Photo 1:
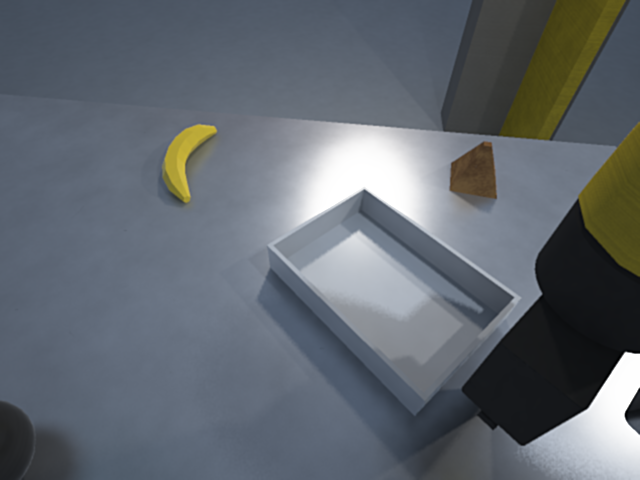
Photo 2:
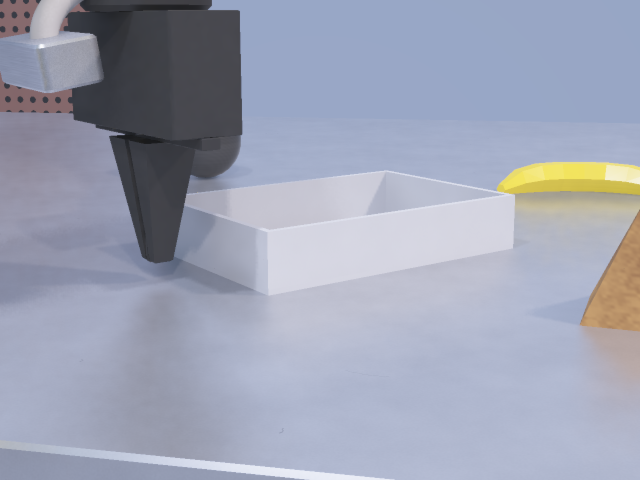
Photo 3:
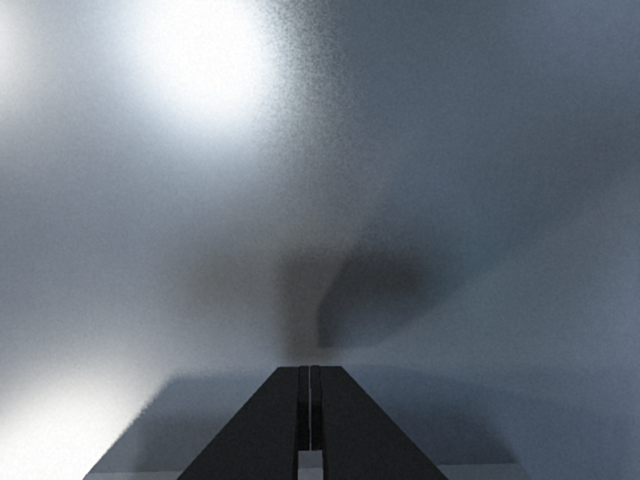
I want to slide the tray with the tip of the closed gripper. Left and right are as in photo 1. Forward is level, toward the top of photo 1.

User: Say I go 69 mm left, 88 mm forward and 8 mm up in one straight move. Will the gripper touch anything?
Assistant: Yes.
